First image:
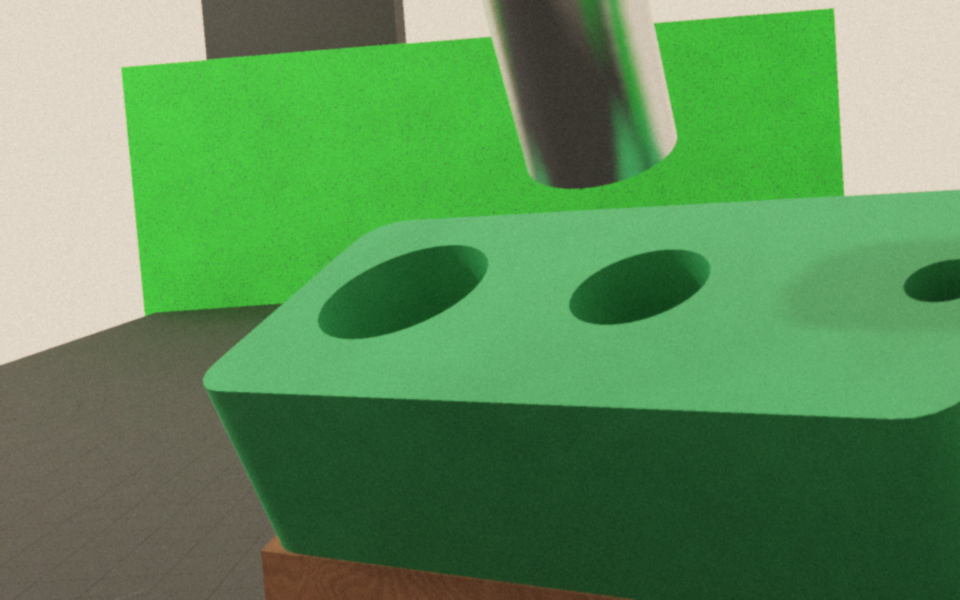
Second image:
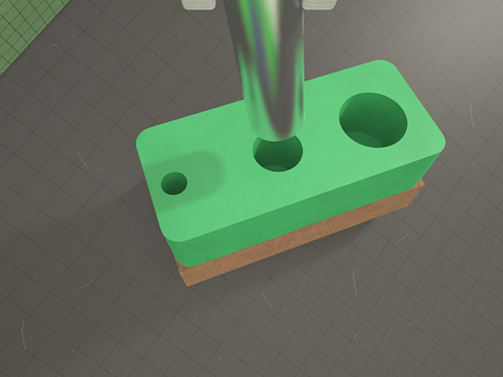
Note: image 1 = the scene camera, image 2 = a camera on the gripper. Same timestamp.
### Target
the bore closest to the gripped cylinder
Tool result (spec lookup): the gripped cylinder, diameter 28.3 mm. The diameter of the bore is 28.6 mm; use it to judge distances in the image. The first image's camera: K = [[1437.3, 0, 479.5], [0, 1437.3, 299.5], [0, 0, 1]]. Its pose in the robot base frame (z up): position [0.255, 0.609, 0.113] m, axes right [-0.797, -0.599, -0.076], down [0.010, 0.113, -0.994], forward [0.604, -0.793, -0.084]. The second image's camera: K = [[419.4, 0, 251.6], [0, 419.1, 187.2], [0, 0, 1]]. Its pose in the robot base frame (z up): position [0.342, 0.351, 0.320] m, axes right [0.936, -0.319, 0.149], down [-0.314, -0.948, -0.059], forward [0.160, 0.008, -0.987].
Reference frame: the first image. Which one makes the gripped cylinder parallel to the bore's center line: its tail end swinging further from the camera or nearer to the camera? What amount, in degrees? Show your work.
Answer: Leading end at [601, 150]
20 mm back along its center line: [577, 51]
If it were straight, that would be at [569, 50]
The difference has a component of 3.0 px nearer to the camera
At about 1.59 px/mm, that's 3.0 / 1.59 = 1.9 mm
Its tail end leans asin(1.9 / 20) = 5° that way, so its leading end points further from the camera
Final answer: Further, 5°

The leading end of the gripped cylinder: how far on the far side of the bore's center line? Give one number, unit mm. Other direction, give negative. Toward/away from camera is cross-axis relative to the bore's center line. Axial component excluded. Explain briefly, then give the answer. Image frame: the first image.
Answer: The first image: leading end at [601, 150], bore at [639, 285]
The second image: leading end at [276, 117], bore at [277, 149]
Let g be the gap along the axis, d the offset away from the first image's camera, and s the offset to the right in the first image
s ≈ 1.1 mm
In the first image it looks 26.0 mm out along the axis: 0.9 g + 0.44 d = 26.0
In the second image it looks -2.2 mm across the axis (right is positive): 0.88 d - 0.47 s = -2.2
Solving: g = 29.8 mm, d = -1.9 mm
Final answer: -1.9

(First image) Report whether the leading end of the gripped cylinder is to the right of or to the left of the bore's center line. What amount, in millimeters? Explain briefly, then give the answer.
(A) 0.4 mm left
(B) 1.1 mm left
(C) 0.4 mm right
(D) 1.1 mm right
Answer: Leading end at [601, 150], bore at [639, 285]
Gap along the axis ≈ 29.9 mm
Pushed straight in, it lands at [645, 288]
Its miss has a component of 5.5 px to the right
Scale that way ≈ 5.17 px/mm
Offset = 5.5 / 5.17 = 1.1 mm
Final answer: D

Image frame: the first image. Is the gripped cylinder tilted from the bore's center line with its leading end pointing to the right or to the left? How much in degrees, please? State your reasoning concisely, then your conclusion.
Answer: Leading end at [601, 150]
20 mm back along its center line: [577, 51]
If it were straight, that would be at [569, 50]
The difference has a component of 7.7 px to the right
At about 5.63 px/mm, that's 7.7 / 5.63 = 1.4 mm
Its tail end leans asin(1.4 / 20) = 4° that way, so its leading end points to the left
Final answer: Left, 4°

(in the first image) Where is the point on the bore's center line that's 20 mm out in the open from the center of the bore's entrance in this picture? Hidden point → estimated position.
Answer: [609, 195]

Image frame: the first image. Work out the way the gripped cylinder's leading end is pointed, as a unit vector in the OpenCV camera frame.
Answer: [0.25, 0.83, 0.50]

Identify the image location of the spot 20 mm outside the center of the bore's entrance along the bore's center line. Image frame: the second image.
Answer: [279, 129]

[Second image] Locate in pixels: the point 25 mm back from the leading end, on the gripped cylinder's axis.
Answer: [272, 84]

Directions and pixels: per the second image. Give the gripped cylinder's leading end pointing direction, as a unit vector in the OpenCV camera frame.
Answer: [0.12, 0.45, 0.88]

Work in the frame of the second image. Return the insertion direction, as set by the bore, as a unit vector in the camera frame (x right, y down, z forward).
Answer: [0.00, 0.46, 0.89]

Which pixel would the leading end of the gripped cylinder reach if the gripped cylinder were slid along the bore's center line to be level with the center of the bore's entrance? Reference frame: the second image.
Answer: [273, 149]

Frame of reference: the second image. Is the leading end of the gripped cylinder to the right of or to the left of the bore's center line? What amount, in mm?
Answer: Left, 2.2 mm

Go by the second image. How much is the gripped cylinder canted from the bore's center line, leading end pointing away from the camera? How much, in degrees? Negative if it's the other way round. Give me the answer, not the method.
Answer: 1

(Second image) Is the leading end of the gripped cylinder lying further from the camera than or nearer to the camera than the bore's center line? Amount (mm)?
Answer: 0.0 mm
